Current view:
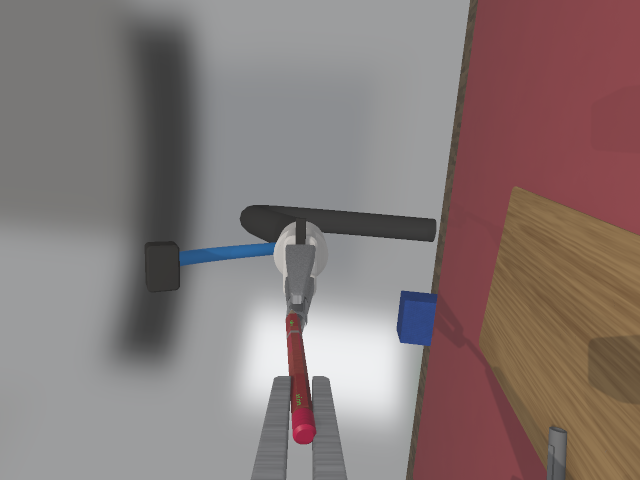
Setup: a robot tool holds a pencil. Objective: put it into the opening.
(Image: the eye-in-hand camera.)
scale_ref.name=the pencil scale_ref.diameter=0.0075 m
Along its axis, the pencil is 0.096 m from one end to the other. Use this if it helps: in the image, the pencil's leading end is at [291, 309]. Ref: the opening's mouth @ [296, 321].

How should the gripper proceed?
Swing the pencil's tail end 4.7° to the left, pivoting on its leading end. Move the pencil 3.1 mm to the right and 7.7 mm away from the viewer. Then slide it straight in.
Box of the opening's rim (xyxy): [288, 314, 304, 328]
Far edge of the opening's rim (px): [295, 328]
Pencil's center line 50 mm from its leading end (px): [296, 357]
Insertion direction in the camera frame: [-0.03, -0.23, 0.97]
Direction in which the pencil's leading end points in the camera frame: [-0.11, -0.23, 0.97]
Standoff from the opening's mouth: 2.4 mm
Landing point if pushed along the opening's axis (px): [291, 307]
